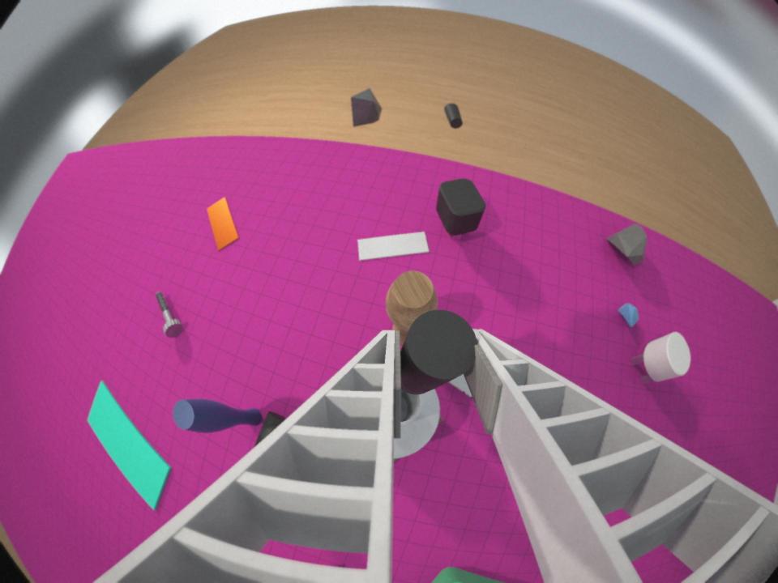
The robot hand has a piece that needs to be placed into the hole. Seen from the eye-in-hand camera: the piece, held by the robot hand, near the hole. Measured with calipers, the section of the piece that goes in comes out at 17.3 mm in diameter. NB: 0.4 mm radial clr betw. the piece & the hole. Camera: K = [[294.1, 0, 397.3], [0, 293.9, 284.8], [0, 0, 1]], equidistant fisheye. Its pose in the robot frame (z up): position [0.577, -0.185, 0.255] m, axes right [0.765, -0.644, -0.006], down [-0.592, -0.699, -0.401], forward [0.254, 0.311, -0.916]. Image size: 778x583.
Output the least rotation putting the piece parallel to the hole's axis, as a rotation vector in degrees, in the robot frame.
[-1, -1, 0]

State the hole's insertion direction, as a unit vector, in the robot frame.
[-0.16, 0.00, -0.99]

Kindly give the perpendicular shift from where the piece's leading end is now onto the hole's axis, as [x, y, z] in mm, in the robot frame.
[-7.5, -3.2, 1.2]

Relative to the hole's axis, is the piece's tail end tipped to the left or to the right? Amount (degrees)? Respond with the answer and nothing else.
Right, 1°

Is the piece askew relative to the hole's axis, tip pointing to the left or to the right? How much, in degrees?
Left, 1°

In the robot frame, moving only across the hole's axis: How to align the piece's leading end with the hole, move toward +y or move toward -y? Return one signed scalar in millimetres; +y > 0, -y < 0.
-3.2

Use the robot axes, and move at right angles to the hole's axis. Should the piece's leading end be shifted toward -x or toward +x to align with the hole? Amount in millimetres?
-x, 7.5 mm

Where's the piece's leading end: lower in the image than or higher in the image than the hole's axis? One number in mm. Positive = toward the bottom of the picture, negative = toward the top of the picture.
-7.4
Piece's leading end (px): (416, 373)
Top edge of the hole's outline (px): (398, 380)
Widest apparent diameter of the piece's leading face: 43 px
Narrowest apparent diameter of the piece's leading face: 41 px
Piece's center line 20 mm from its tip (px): (429, 358)
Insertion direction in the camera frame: [-0.11, 0.49, 0.86]
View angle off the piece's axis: 17°
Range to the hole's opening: 12.6 cm
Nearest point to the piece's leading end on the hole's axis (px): (405, 393)
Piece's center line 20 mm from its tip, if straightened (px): (427, 358)
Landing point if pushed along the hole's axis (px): (407, 384)
